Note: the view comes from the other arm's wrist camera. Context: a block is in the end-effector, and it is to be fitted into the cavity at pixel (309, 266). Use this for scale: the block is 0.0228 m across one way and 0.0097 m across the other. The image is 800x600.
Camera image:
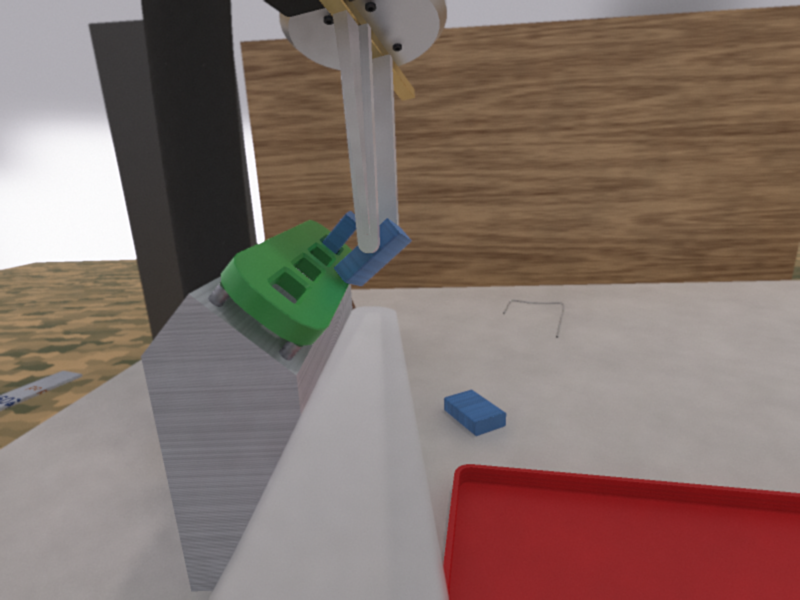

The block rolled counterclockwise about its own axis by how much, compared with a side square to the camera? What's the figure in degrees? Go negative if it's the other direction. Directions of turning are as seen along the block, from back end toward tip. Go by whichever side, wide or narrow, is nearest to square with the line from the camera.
-19.0

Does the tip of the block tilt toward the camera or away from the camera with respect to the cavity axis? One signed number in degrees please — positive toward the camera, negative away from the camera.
0.5

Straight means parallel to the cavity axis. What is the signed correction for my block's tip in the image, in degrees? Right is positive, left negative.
6.6°

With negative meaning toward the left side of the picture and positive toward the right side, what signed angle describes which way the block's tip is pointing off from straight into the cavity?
-6.6°

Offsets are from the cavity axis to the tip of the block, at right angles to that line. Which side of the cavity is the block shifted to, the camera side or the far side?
The far side, 23.1 mm.

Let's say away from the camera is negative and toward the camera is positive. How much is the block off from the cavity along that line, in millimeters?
-23.1 mm

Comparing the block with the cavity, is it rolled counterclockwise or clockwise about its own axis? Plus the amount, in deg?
clockwise, 23.7°

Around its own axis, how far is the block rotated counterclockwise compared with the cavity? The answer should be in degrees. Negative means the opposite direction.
-23.7
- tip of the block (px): (348, 277)
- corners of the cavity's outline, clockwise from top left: (292, 264), (305, 254), (324, 269), (313, 281)
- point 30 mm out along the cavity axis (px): (353, 213)
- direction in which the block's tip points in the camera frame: [-0.74, 0.65, 0.18]
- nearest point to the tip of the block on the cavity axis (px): (311, 264)
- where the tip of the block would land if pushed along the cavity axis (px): (346, 279)
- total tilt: 6.6°
